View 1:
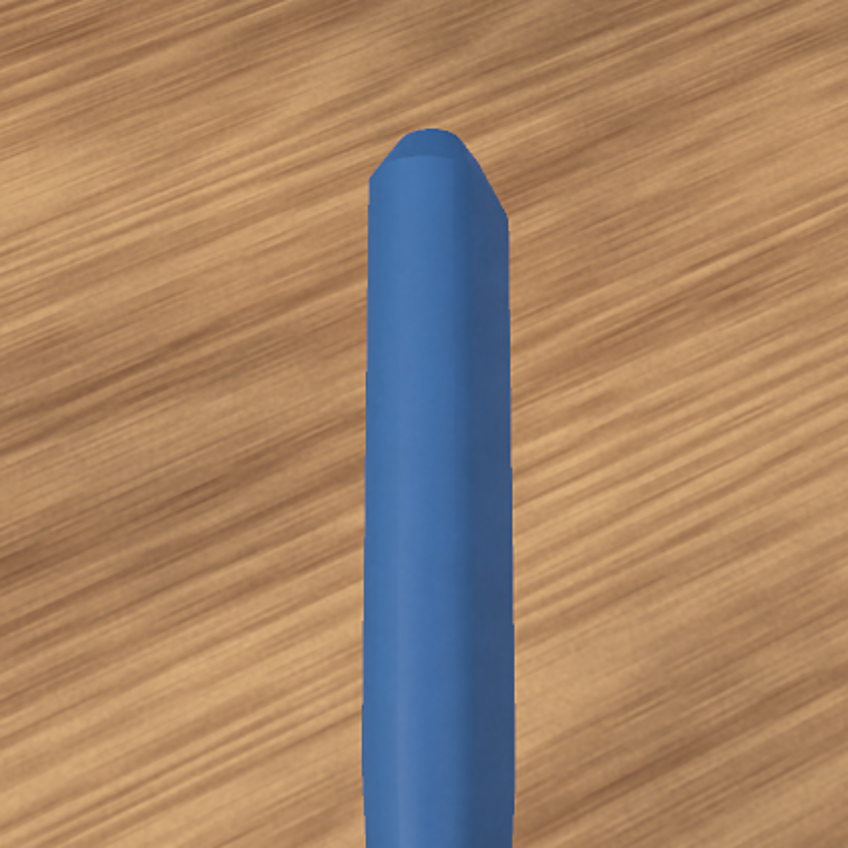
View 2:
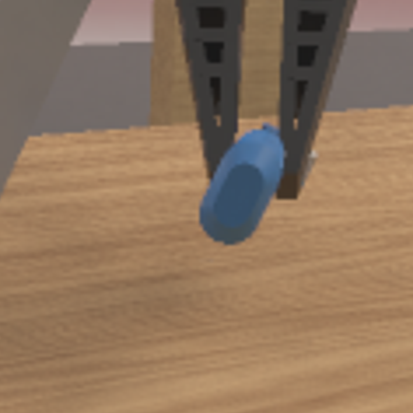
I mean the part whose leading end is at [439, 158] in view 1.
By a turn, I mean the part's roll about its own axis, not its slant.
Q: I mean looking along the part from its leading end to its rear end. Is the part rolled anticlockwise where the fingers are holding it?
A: no
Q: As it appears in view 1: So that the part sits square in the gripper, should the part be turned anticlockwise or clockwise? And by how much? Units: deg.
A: clockwise, 24°
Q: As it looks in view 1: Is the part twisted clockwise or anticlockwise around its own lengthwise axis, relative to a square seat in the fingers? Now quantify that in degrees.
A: anticlockwise, 24°
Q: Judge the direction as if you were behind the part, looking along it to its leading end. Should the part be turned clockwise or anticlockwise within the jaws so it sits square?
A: clockwise
